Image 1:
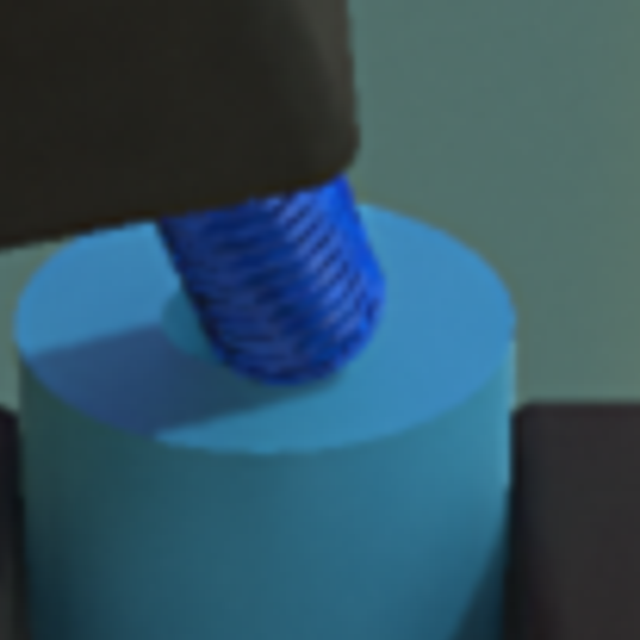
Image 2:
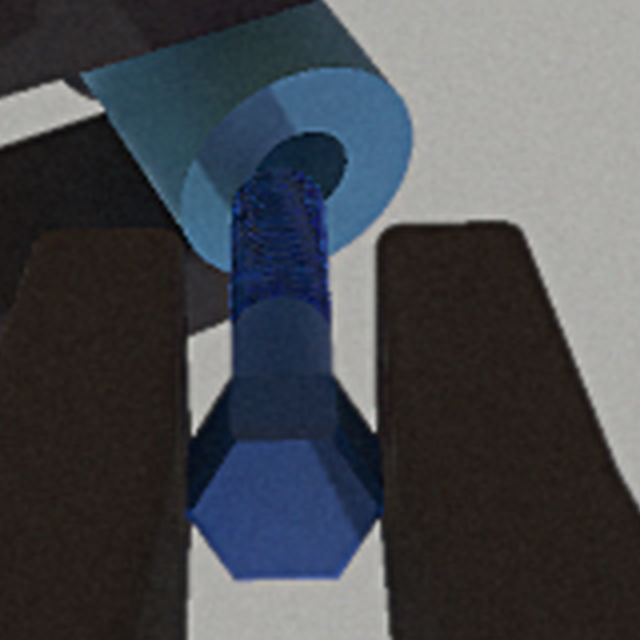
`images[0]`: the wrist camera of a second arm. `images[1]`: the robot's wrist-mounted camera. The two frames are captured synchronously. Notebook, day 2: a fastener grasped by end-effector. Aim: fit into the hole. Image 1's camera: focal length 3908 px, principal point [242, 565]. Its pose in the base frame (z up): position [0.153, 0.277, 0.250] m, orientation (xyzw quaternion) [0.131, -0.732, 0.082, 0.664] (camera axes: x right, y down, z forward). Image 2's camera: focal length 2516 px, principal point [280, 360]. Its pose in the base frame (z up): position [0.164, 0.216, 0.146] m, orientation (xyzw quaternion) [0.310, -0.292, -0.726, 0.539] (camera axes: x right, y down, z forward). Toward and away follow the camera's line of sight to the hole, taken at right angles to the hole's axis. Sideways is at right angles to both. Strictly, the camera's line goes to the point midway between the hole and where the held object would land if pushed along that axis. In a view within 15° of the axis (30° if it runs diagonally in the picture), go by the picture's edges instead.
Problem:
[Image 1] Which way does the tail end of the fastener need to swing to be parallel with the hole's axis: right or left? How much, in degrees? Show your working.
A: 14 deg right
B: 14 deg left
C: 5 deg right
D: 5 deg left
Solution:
Leading end at [296, 311]
10 mm back along its center line: [216, 124]
If it were straight, that would be at [297, 26]
The difference has a component of 79.7 px left
At about 33.49 px/mm, that's 79.7 / 33.49 = 2.4 mm
Its tail end leans asin(2.4 / 10) = 14° that way, so its leading end points right
So: A

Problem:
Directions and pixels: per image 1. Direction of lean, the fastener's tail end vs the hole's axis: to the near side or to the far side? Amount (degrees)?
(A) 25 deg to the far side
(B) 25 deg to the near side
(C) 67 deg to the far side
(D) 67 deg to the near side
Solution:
B

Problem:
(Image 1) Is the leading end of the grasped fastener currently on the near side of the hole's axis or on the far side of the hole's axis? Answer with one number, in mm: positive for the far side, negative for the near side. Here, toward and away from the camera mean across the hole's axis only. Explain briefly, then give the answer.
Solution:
Image 1: leading end at [296, 311], hole at [264, 316]
Image 2: leading end at [278, 208], hole at [299, 175]
Let g be the gap along the axis, d the offset away from image 1's camera, and s the offset to the right in image 1
s ≈ 1.0 mm
In image 1 it looks 0.2 mm out along the axis: 0.86 g + 0.51 d = 0.2
In image 2 it looks -2.3 mm across the axis (right is positive): 0.87 d - 0.49 s = -2.3
Solving: g = 1.5 mm, d = -2.1 mm
So: -2.1

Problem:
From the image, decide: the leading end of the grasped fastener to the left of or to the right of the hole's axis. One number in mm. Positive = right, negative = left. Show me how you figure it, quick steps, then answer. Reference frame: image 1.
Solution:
Leading end at [296, 311], hole at [264, 316]
Gap along the axis ≈ 1.4 mm
Pushed straight in, it lands at [296, 349]
Its miss has a component of 32.0 px right
Scale that way ≈ 31.18 px/mm
Offset = 32.0 / 31.18 = 1.0 mm
So: 1.0
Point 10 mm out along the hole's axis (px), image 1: [263, 38]
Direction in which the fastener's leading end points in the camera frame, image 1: [0.25, 0.50, 0.83]
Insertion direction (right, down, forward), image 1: [0.01, 0.82, 0.57]
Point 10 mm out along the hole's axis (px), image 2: [369, 271]
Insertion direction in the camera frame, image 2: [-0.42, -0.63, 0.65]
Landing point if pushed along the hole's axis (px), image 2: [269, 195]

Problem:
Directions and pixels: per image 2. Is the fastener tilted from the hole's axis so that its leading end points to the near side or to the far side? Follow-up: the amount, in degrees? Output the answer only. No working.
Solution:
Far side, 25 deg

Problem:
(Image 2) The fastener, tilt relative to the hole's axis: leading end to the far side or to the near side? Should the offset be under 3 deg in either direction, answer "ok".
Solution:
Far side
